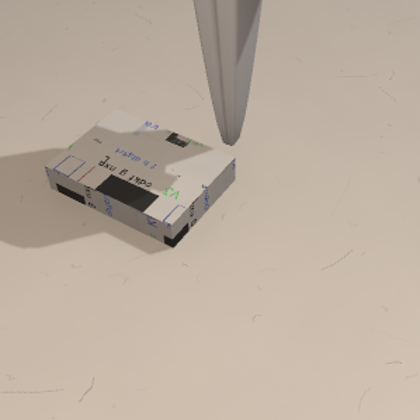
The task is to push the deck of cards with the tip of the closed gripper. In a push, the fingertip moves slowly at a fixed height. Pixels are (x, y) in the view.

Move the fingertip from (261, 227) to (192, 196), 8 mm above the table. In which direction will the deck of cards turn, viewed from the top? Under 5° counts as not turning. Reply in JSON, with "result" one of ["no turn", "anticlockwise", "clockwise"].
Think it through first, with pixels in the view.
In the view, it goes mostly left.
The center of mass is at (142, 172).
The push's line passes through the center of mass.
Pushing left, through the center of mass, slides it with almost no turn.
Answer: {"result": "no turn"}
